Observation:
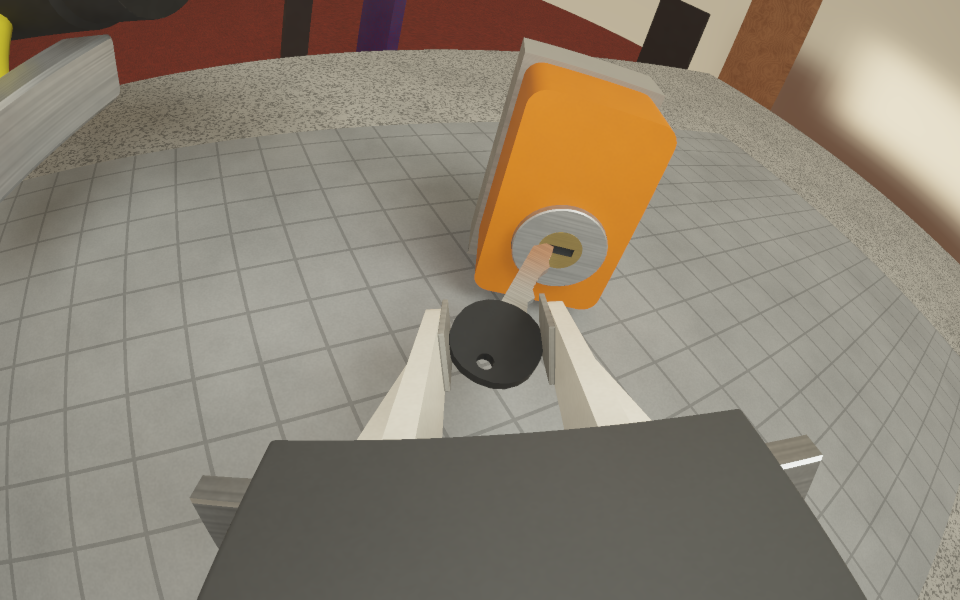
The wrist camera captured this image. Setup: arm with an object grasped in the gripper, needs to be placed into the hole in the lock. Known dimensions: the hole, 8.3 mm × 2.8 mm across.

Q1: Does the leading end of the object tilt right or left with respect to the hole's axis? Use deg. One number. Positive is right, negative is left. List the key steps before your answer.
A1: Leading end at [548, 247]
30 mm back along its center line: [504, 328]
If it were straight, that would be at [555, 327]
The difference has a component of 51.9 px left
At about 4.35 px/mm, that's 51.9 / 4.35 = 11.9 mm
Its rear end leans asin(11.9 / 30) = 23° that way, so its leading end points right
Final answer: 23
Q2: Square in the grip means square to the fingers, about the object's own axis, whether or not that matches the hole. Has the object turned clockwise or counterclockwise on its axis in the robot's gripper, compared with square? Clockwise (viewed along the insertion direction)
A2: clockwise
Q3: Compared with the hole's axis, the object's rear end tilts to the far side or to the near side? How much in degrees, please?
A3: far side, 3°
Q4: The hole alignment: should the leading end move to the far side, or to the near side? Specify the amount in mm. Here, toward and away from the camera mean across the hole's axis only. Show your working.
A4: Leading end at [548, 247], hole at [559, 250]
Gap along the axis ≈ 9.3 mm
Pushed straight in, it lands at [547, 227]
Its miss has a component of 23.8 px to the near side
Scale that way ≈ 2.77 px/mm
Offset = 23.8 / 2.77 = 8.6 mm
Final answer: far side, 8.6 mm
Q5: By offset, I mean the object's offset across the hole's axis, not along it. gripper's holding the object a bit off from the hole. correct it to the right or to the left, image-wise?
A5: to the right
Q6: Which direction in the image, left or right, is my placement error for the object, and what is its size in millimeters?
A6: Left, 3.0 mm
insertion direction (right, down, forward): [0.04, -0.69, 0.73]
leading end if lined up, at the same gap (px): [562, 270]
